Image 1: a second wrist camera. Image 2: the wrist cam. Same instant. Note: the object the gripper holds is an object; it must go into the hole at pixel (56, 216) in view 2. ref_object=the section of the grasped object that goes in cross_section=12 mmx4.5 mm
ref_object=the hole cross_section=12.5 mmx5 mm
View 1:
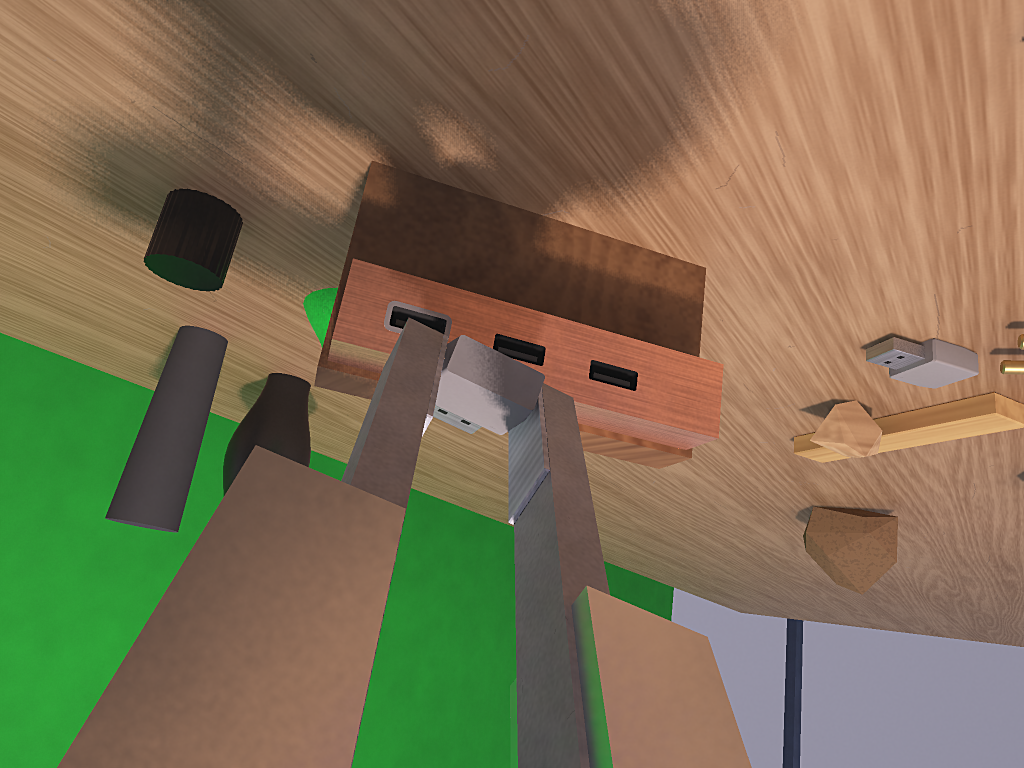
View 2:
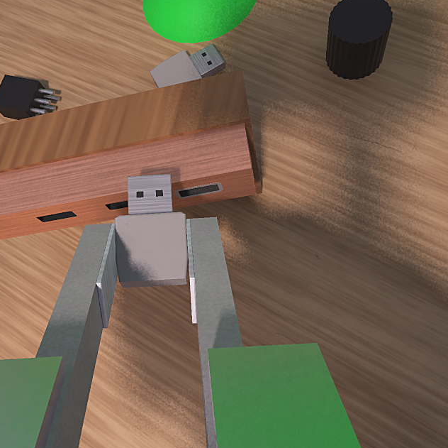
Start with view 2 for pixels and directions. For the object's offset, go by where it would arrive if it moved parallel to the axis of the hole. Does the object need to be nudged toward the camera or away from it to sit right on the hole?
Away from it
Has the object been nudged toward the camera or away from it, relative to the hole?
Toward it
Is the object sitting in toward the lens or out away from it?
in
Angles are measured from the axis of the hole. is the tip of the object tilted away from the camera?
no
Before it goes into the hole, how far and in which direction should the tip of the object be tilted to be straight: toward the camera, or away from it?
2° away from the camera
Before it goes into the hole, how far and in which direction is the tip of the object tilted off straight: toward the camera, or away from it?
2° toward the camera
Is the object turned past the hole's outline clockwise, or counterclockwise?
clockwise
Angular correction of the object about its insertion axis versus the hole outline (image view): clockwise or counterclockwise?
counterclockwise
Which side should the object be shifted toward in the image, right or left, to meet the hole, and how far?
Left, 28.4 mm
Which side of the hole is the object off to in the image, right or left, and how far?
Right, 28.4 mm
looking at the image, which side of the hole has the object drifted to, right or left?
right
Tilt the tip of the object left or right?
Left
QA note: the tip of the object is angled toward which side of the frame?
Right
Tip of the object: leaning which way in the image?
Right
